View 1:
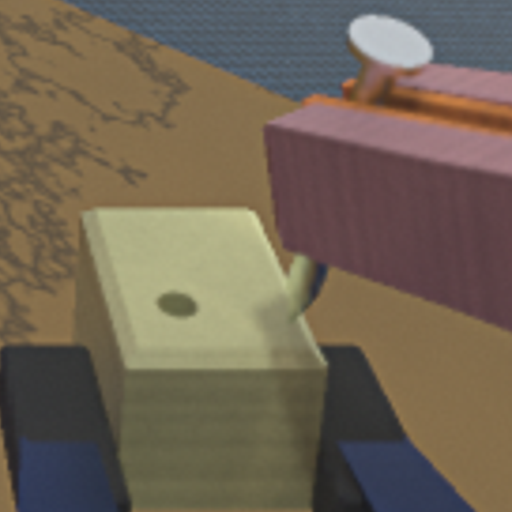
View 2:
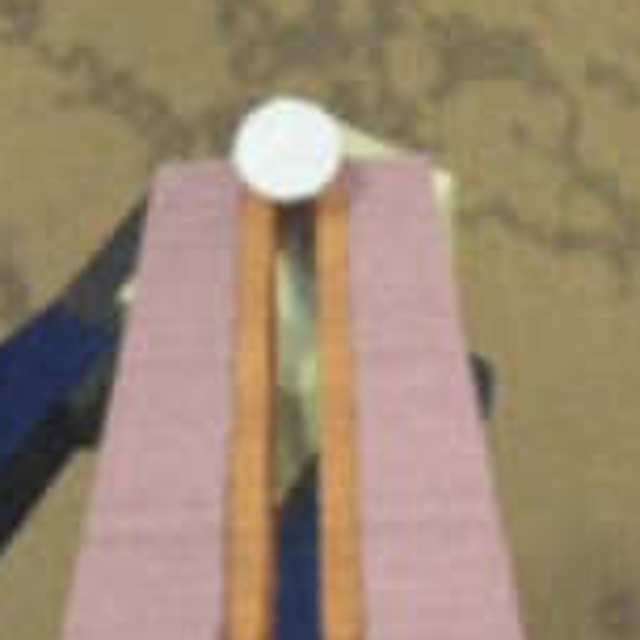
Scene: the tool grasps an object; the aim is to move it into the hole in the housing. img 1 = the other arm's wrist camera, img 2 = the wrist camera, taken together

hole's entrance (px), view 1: [177, 304]
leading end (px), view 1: [290, 322]
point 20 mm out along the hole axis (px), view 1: [195, 104]
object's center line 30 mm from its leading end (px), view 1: [388, 47]
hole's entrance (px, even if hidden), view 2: [229, 252]
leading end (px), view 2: [308, 331]
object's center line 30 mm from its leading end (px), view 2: [288, 153]
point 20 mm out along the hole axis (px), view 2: [210, 85]
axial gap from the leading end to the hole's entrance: 0.3 mm
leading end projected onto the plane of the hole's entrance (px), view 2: [308, 334]
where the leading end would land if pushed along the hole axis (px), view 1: [290, 325]

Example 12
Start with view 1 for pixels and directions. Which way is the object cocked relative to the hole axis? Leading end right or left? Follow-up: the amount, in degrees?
left, 9 deg

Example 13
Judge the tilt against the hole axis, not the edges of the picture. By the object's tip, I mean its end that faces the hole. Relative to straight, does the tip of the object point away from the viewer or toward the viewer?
away

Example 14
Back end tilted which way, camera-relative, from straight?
Toward the camera.
